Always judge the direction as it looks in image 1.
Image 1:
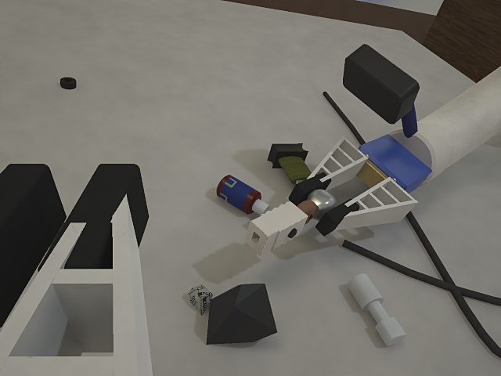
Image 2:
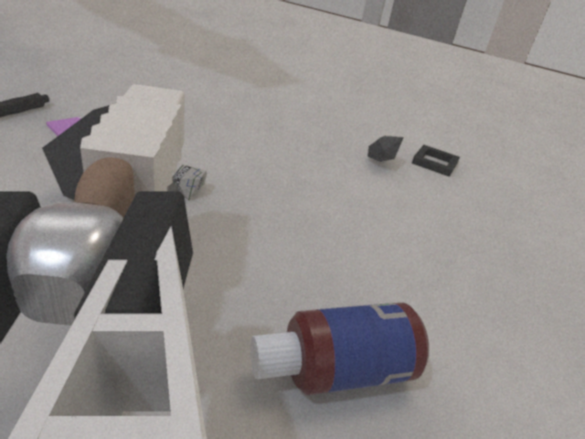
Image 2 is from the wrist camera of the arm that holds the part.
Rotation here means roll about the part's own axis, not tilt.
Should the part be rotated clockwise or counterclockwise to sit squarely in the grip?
Clockwise

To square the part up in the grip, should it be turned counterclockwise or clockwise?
Clockwise
